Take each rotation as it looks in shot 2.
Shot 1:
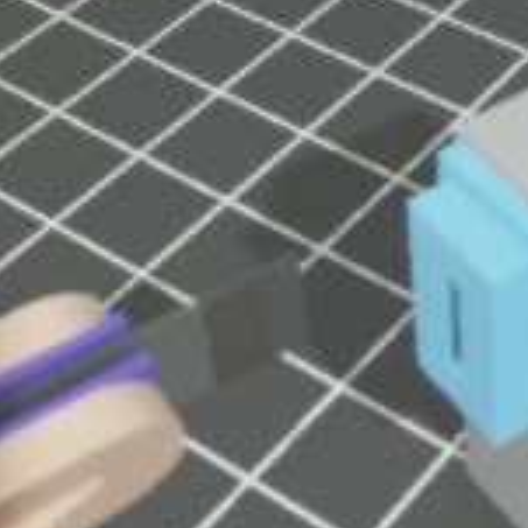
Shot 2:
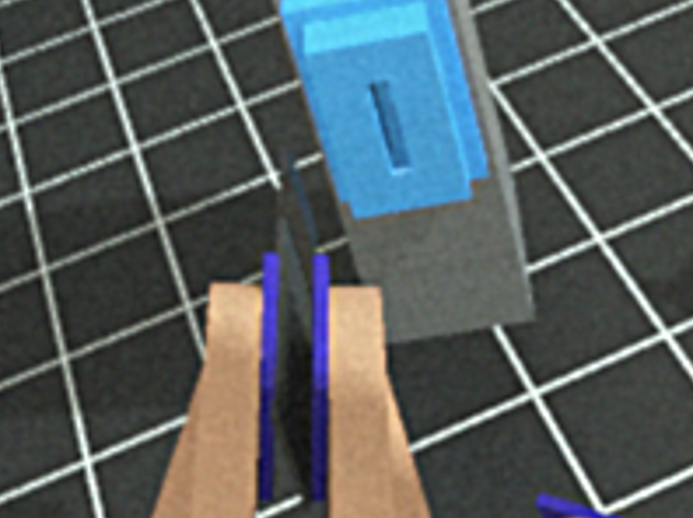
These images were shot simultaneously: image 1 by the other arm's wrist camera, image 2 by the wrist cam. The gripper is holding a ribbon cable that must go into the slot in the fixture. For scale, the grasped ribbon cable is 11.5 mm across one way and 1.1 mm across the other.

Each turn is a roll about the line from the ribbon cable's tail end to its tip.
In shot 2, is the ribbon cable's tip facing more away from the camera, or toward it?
away
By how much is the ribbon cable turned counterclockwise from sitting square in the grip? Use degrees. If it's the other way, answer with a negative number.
15
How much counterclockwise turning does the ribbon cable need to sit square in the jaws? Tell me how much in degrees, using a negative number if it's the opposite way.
-15
